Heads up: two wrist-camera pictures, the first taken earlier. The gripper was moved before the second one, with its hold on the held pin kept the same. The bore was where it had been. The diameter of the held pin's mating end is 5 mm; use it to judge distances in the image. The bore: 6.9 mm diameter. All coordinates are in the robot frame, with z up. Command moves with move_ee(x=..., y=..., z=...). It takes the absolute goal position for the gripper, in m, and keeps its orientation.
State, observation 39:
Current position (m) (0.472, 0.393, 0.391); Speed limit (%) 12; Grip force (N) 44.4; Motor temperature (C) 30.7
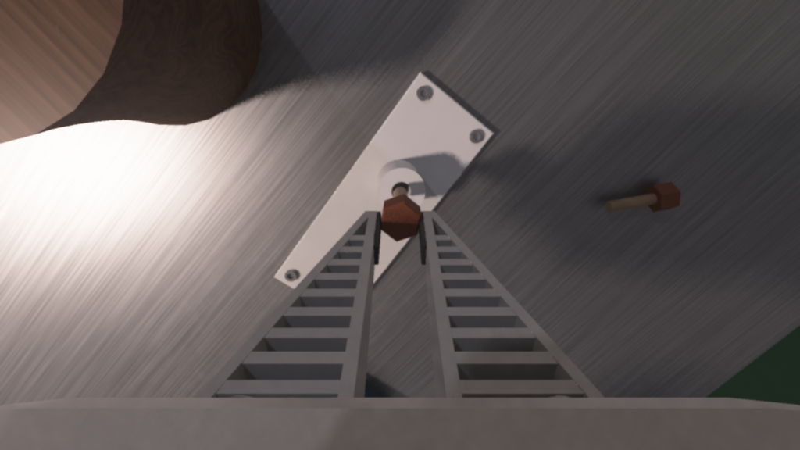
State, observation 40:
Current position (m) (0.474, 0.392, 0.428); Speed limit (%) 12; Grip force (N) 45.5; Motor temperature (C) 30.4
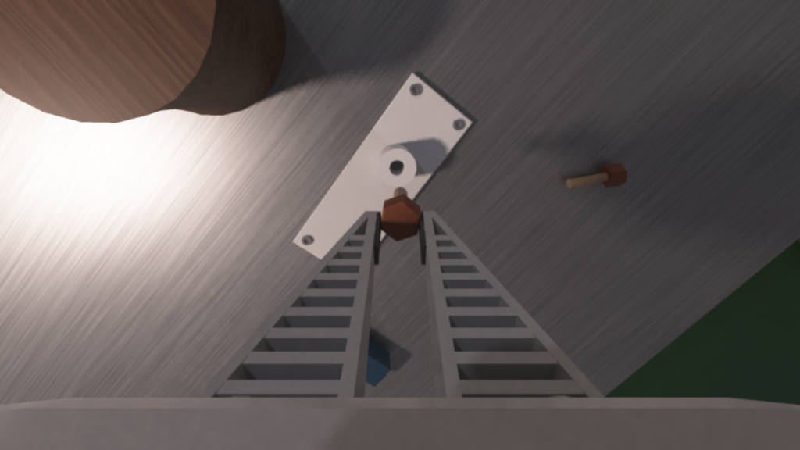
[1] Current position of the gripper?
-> (0.474, 0.392, 0.428)
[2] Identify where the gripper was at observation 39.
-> (0.472, 0.393, 0.391)
